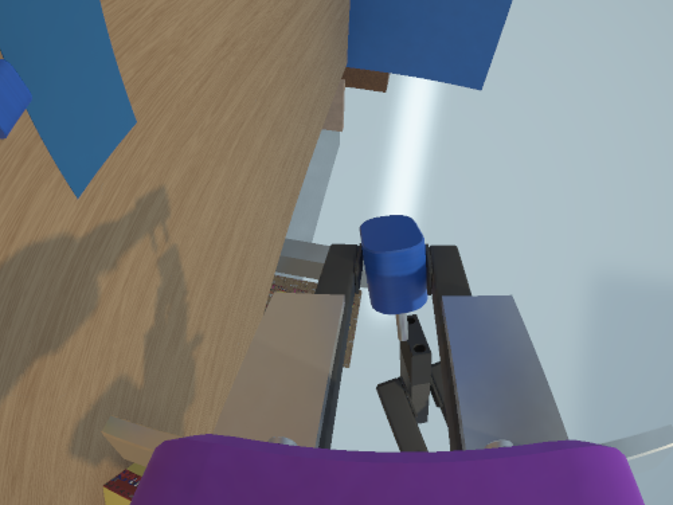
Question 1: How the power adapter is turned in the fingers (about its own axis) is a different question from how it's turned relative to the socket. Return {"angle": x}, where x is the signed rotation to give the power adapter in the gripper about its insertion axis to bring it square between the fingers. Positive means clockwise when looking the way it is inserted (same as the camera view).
{"angle": 9.2}
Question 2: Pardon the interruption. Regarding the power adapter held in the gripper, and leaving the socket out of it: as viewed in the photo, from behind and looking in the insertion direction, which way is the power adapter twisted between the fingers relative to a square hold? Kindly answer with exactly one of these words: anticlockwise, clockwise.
anticlockwise
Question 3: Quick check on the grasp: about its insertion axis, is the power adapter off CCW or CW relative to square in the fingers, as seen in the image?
CCW
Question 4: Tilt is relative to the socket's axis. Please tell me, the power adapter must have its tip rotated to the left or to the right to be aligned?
To the left.
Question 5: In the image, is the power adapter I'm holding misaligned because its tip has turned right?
Yes
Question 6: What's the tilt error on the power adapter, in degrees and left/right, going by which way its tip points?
3.4° right
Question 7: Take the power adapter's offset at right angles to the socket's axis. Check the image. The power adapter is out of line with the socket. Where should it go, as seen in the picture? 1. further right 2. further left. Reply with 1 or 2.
1
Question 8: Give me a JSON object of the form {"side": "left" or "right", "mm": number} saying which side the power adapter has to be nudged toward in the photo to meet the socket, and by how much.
{"side": "right", "mm": 6.4}
